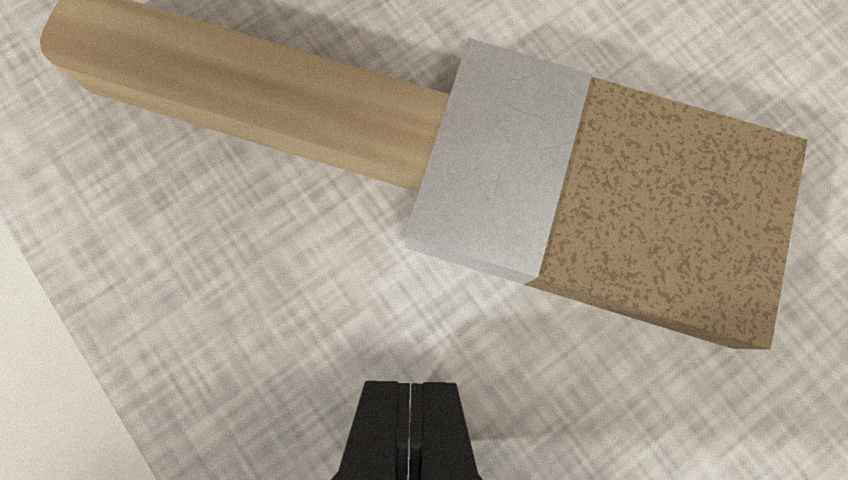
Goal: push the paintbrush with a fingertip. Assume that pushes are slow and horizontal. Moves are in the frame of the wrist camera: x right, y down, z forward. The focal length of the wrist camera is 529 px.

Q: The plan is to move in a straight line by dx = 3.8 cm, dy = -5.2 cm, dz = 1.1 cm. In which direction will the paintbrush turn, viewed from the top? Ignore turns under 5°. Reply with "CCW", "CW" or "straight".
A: CCW

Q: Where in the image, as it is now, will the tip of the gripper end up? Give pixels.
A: (597, 150)
